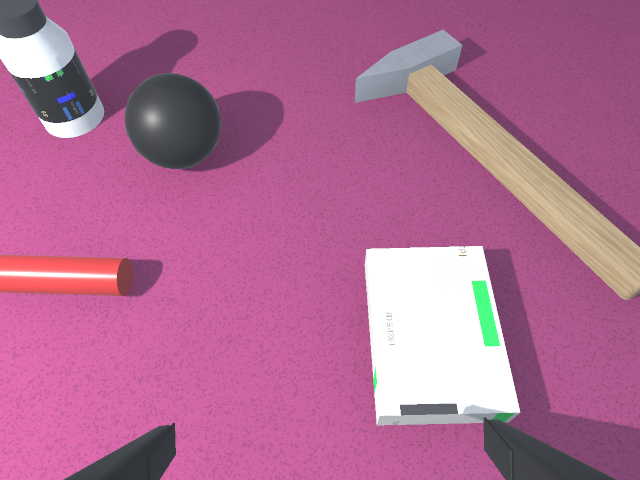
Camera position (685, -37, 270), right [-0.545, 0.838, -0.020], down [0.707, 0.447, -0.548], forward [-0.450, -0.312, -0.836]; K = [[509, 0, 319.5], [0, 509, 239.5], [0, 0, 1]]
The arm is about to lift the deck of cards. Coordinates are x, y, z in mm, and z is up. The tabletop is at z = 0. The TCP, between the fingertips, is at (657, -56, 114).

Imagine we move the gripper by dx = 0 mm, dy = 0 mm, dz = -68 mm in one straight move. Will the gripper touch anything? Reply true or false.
false

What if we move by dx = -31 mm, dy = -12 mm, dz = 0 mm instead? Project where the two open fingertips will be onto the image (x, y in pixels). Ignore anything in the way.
(210, 333) and (486, 328)

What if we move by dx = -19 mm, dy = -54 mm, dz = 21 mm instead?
(67, 270) and (358, 264)
